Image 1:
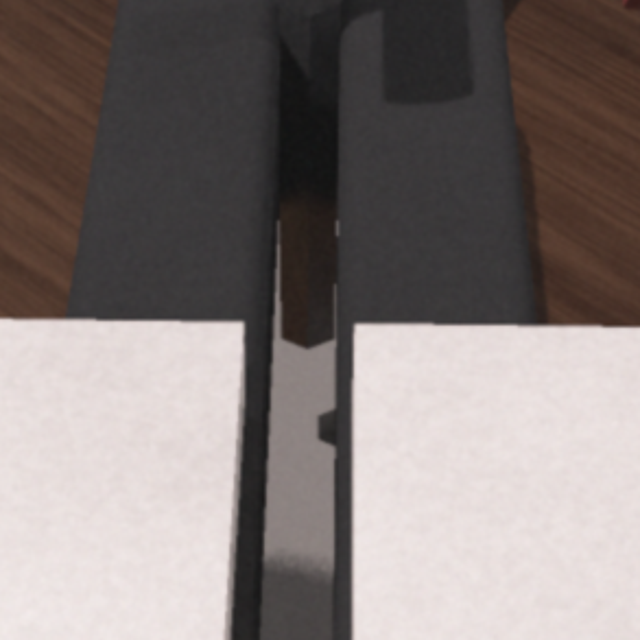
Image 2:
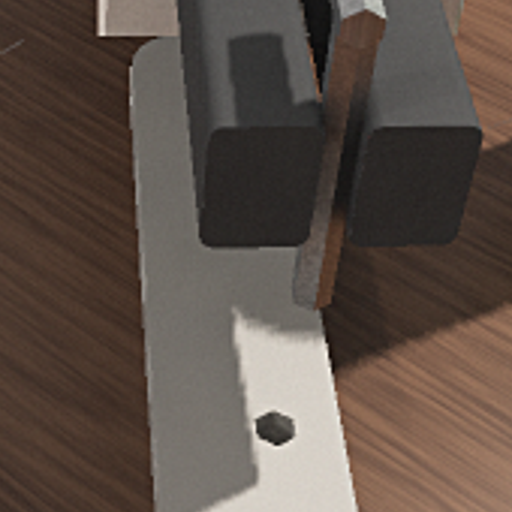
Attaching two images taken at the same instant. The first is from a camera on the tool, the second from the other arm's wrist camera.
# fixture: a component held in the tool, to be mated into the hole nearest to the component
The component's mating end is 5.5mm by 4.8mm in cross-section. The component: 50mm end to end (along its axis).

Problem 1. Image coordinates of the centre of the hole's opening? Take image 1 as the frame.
(345, 427)

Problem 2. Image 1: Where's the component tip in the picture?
(307, 331)

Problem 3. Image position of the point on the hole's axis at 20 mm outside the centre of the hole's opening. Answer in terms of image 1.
(346, 272)

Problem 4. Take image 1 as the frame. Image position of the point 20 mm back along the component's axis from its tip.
(309, 149)

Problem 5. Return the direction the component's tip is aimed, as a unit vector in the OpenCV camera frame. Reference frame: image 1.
[-0.02, 0.84, 0.55]

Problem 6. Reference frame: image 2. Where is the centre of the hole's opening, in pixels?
(275, 428)

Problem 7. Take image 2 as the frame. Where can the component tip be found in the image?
(310, 297)

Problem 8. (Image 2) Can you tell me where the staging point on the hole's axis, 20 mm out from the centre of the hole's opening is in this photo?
(291, 328)

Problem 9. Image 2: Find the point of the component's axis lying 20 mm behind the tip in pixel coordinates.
(328, 188)

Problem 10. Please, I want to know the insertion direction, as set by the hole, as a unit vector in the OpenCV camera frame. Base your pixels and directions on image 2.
[-0.05, 0.76, 0.65]

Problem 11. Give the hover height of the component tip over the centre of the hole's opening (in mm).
19 mm

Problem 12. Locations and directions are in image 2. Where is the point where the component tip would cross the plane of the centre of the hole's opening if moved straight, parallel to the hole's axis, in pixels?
(294, 391)

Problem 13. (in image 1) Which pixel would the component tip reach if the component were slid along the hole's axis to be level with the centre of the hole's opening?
(309, 477)

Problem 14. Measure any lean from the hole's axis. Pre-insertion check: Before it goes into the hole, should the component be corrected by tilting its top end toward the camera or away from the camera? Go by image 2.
Its top end should be tilted 3° away from the camera.

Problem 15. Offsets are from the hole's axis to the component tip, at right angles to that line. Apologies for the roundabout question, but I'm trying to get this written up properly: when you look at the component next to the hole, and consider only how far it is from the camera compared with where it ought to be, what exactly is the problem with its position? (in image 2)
It's too far from the camera

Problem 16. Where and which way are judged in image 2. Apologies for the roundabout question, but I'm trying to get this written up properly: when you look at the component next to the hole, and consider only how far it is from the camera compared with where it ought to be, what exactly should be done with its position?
Move it closer to the camera

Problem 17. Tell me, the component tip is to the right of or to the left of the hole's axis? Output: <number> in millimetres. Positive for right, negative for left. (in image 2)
2

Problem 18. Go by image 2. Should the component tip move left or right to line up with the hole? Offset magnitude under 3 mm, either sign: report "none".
none

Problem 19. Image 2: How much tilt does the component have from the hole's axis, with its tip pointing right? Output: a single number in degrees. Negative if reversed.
0

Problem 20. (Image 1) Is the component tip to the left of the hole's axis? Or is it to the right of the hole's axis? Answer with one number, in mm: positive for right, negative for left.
-3

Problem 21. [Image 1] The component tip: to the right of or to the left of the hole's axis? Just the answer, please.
left
